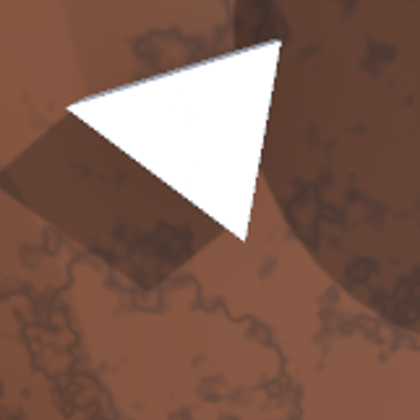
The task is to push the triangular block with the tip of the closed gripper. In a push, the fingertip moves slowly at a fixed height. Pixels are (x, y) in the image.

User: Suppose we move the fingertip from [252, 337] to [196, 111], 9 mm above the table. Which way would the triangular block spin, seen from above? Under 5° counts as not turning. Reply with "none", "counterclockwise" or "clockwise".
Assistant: counterclockwise
